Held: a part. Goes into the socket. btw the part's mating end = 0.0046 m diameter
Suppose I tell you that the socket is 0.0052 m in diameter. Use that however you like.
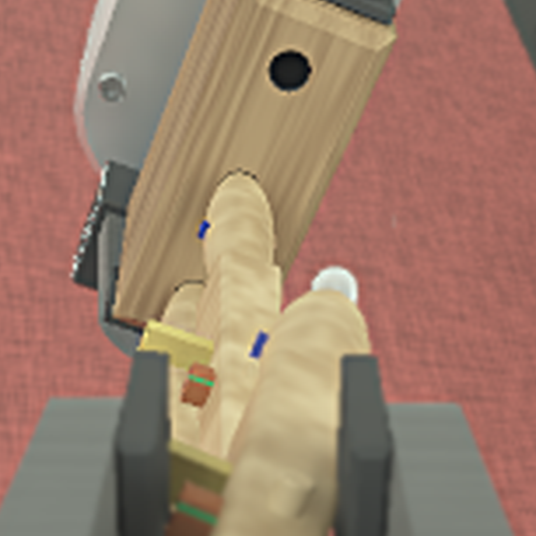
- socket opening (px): (289, 71)
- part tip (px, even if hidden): (335, 287)
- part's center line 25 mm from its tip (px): (315, 361)
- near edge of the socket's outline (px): (288, 51)
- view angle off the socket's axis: 19.9 degrees
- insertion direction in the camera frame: [0.01, -0.61, 0.80]
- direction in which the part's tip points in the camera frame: [0.13, -0.41, 0.90]
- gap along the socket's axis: 61.7 mm
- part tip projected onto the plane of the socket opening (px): (313, 70)

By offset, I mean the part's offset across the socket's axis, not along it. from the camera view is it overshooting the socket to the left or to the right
to the right

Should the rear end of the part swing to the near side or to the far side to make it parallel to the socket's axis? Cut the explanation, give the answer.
far side

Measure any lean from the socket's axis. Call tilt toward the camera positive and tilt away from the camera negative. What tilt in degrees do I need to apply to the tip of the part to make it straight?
+13.4°

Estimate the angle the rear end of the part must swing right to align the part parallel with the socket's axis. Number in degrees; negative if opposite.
5.8

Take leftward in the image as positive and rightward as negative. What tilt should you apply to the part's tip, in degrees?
5.8°
